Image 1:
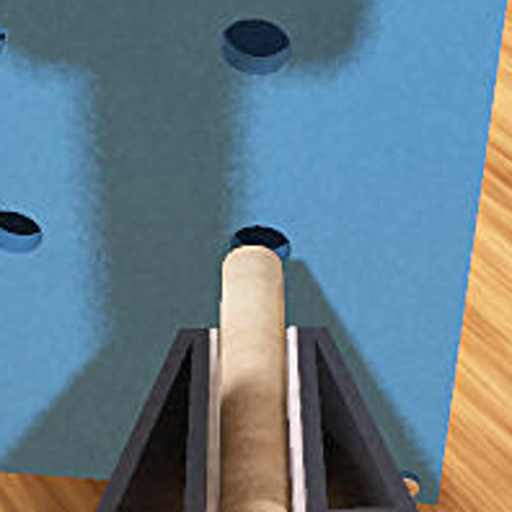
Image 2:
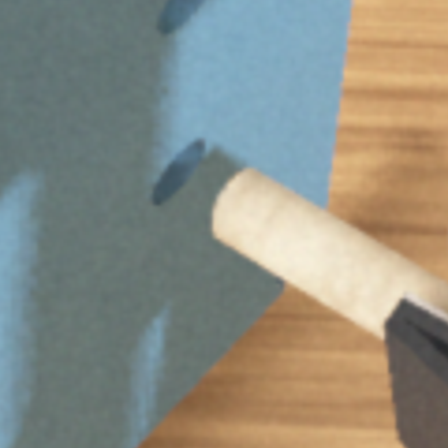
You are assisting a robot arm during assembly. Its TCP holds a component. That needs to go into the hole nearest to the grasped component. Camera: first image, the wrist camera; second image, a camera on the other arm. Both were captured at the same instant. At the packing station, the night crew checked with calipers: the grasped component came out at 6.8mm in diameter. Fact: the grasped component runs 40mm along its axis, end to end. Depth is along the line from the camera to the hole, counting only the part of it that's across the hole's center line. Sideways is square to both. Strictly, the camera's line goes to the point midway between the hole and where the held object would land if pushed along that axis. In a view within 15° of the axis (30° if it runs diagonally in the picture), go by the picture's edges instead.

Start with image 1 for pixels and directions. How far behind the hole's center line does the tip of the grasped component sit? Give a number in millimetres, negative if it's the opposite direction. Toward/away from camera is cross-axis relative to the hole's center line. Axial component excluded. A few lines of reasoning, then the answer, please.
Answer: Image 1: tip at [252, 266], hole at [260, 247]
Image 2: tip at [230, 200], hole at [178, 171]
Let g be the gap along the axis, d the offset away from image 1's camera, and s the offset to the right in image 1
s ≈ -0.6 mm
In image 1 it looks 2.3 mm out along the axis: 0.73 g + 0.68 d = 2.3
In image 2 it looks 5.2 mm out along the axis: 0.95 g + 0.27 d + 0.14 s = 5.2
Solving: g = 6.6 mm, d = -3.7 mm
Final answer: -3.7
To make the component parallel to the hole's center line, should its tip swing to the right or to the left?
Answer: right
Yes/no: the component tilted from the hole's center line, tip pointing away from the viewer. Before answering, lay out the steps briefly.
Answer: If it were straight, the component would be seen about 48° from end-on
It's seen about 37° from end-on
Its rear end leans 48 - 37 = 11° toward the viewer, so its tip points away from the viewer
Final answer: yes
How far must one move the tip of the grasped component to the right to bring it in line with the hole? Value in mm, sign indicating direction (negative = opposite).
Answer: 0.6
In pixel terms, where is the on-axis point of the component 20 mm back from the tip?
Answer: [254, 384]
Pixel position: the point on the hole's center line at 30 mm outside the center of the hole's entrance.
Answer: [232, 457]
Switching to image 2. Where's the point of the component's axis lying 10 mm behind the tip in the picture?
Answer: [318, 253]
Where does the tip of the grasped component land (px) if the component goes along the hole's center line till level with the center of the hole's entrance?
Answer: [178, 152]
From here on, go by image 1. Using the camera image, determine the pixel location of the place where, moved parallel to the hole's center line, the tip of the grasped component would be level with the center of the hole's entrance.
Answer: [258, 224]
